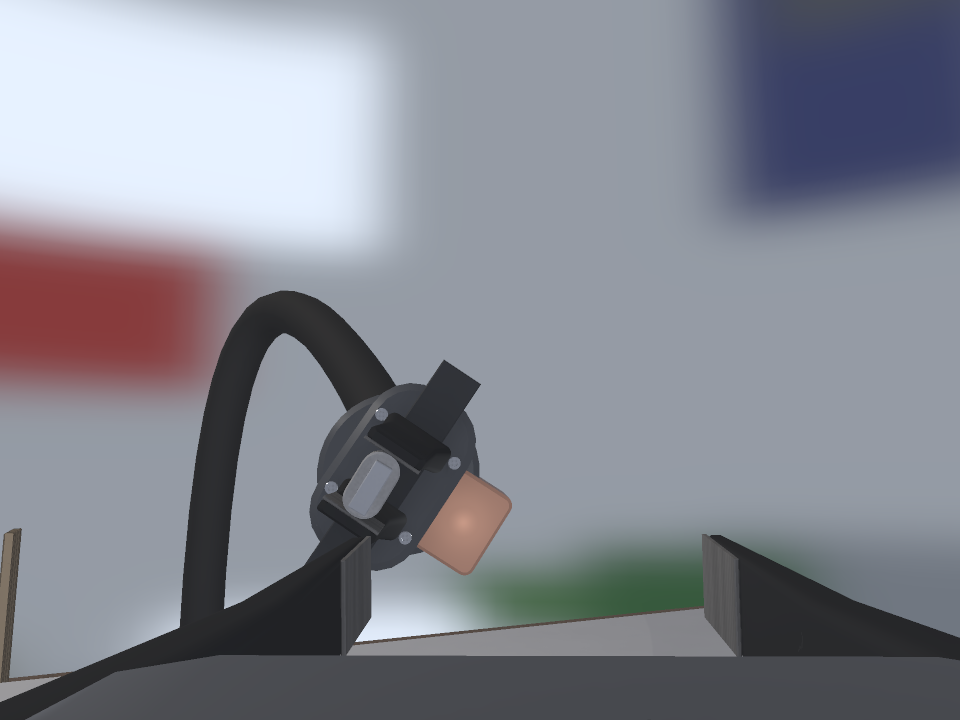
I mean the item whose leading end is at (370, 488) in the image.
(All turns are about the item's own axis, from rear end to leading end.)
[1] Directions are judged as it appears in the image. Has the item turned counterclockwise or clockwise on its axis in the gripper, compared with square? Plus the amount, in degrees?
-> counterclockwise, 3°
